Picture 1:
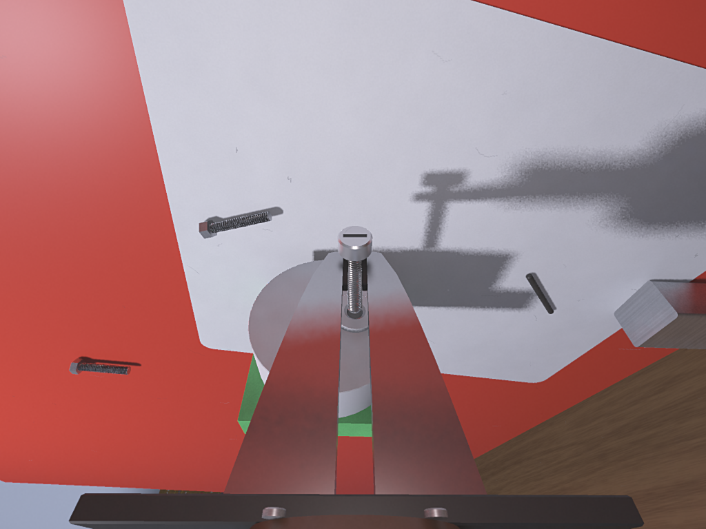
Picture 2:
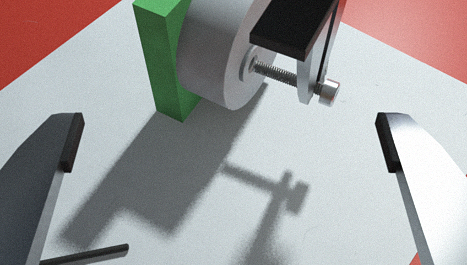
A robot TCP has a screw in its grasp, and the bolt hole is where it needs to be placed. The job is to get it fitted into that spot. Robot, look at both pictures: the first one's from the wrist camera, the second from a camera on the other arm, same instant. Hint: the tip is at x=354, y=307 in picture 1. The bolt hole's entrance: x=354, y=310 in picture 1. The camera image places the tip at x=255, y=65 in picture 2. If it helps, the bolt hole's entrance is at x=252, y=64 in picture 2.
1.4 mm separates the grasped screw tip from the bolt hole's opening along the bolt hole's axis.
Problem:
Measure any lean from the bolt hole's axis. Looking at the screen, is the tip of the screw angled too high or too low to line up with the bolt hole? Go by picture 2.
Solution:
Too low

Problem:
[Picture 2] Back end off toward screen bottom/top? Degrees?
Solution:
Toward screen top, 2°

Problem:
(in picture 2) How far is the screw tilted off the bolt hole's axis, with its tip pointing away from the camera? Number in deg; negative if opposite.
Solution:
-3

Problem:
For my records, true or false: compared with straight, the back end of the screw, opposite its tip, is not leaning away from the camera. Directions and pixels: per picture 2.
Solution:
False
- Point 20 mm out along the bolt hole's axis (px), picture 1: x=357, y=286
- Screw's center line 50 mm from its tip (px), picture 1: x=354, y=237
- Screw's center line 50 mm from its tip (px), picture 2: x=334, y=94
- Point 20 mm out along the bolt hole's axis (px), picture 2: x=282, y=76
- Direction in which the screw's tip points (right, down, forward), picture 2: [-0.89, -0.36, 0.26]
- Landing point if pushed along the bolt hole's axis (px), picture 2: x=253, y=64
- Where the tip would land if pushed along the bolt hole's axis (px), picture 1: x=354, y=309
